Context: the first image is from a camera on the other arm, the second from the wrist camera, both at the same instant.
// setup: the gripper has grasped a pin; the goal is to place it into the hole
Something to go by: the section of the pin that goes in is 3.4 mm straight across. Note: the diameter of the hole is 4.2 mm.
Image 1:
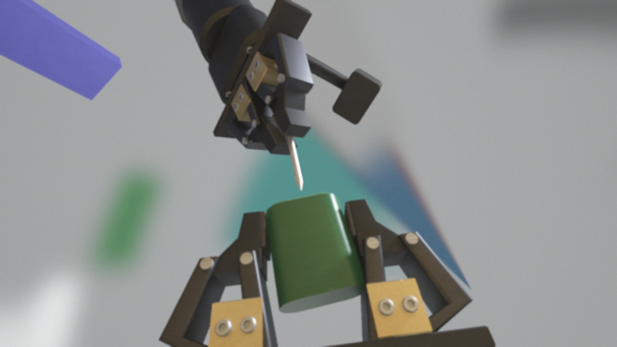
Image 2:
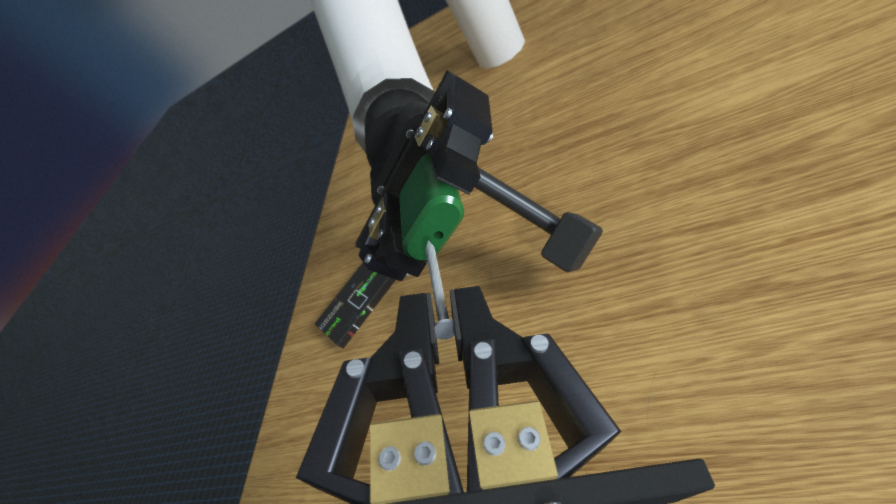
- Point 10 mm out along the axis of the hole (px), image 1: (296, 184)
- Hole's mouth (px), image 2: (438, 235)
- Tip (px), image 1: (301, 190)
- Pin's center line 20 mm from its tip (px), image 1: (294, 160)
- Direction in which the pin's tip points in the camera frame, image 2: [-0.14, -0.58, 0.80]

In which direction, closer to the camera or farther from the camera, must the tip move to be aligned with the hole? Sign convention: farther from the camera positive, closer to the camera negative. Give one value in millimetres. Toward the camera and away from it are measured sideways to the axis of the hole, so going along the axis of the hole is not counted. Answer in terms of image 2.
+6

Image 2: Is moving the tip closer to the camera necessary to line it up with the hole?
No

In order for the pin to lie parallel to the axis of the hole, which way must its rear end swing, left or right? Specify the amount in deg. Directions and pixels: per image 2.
1° left

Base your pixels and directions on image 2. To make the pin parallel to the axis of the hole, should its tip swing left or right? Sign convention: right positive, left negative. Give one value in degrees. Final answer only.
+1
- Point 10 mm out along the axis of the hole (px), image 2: (441, 249)
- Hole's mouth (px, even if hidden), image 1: (300, 201)
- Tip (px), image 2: (428, 241)
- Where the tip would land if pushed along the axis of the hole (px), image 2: (426, 225)
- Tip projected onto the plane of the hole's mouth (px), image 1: (305, 208)
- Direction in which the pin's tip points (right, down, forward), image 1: [0.19, 0.77, -0.61]

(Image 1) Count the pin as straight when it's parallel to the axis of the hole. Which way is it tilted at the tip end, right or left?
left

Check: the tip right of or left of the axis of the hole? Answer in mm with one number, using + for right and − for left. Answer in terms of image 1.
+2

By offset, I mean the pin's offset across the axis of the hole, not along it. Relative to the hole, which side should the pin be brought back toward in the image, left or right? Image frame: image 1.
Left
